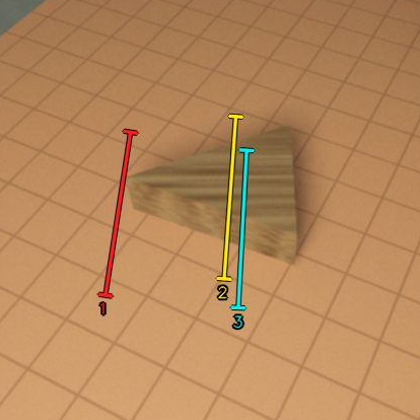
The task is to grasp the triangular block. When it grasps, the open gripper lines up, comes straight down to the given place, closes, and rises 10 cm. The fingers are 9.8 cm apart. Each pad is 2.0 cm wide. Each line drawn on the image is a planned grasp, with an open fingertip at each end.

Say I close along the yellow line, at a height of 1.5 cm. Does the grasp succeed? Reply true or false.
true
